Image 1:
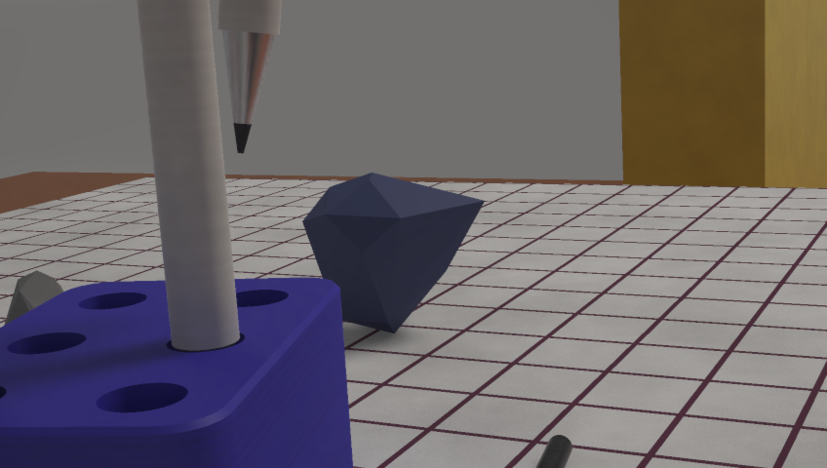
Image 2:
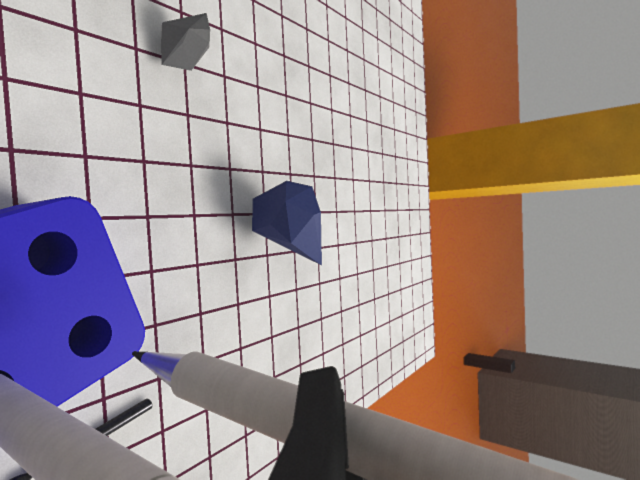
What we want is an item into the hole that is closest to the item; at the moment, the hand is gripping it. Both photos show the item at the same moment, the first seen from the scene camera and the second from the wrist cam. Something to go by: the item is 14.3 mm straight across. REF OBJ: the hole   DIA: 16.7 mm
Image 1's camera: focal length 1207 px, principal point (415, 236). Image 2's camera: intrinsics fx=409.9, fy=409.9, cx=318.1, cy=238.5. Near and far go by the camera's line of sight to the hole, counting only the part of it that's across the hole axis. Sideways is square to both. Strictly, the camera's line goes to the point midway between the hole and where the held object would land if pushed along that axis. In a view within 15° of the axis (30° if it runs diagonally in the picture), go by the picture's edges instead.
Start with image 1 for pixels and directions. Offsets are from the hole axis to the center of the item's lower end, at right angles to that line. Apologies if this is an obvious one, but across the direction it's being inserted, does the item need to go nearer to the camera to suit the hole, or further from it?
further
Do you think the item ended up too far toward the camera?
Yes
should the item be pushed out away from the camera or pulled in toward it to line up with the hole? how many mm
pushed out away from the camera, 2 mm
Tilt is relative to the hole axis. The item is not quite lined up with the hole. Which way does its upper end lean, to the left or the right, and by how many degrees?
To the right, 9°
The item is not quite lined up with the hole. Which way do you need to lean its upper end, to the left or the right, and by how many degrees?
To the left, 9°
